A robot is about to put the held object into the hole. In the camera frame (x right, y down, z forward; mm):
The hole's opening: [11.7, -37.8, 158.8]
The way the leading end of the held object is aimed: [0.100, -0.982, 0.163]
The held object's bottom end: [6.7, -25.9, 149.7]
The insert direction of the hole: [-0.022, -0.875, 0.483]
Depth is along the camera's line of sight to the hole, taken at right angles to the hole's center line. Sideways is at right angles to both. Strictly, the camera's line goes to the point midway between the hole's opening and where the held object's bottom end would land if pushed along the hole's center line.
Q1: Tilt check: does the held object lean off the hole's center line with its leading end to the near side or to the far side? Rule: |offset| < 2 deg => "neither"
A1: Near side
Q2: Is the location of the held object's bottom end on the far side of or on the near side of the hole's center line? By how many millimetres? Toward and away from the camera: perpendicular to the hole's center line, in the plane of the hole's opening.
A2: 2.7 mm to the near side
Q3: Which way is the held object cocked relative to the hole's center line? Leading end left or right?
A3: Right
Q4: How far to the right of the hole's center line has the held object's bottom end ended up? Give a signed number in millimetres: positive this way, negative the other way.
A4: -5.1
